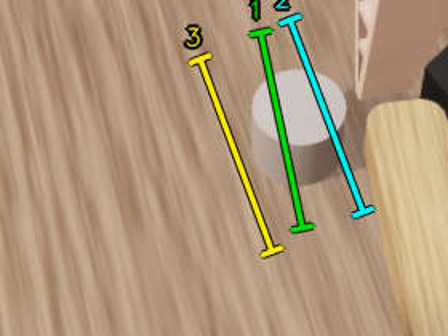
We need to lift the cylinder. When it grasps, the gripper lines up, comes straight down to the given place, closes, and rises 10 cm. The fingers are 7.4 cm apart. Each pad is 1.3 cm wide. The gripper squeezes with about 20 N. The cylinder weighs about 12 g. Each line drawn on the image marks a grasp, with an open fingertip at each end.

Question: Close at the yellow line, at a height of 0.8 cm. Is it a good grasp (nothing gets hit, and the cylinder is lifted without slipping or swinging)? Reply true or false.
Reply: false
